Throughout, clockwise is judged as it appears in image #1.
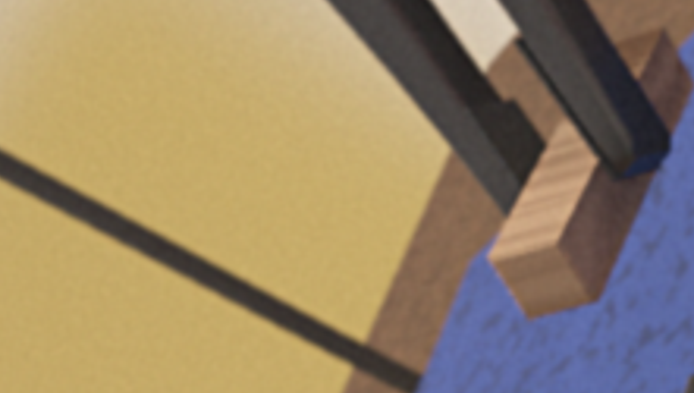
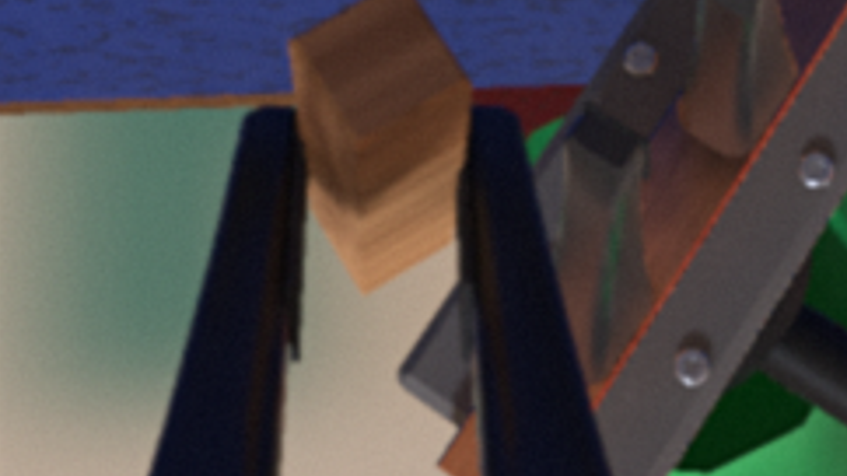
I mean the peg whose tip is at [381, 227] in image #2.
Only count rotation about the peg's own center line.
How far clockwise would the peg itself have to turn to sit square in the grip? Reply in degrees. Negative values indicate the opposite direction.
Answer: -31
